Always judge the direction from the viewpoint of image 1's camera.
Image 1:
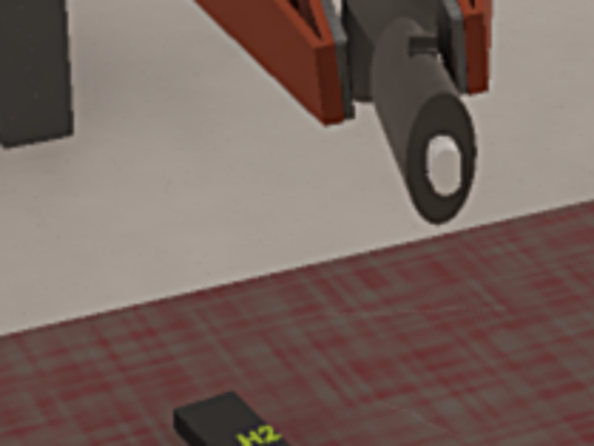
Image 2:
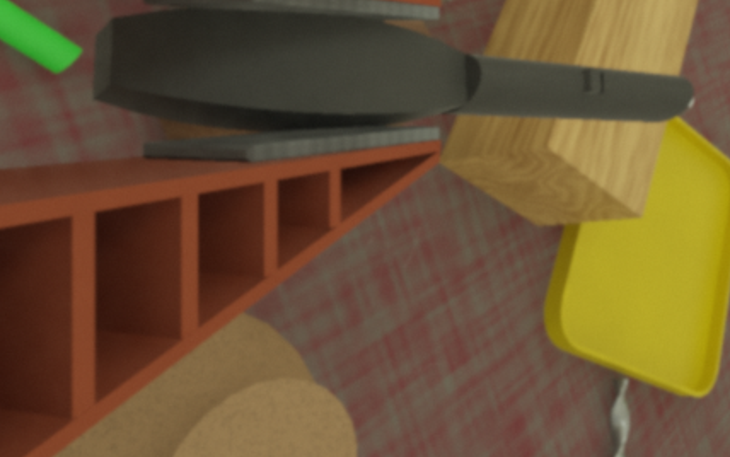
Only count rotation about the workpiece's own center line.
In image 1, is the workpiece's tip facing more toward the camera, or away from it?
Toward
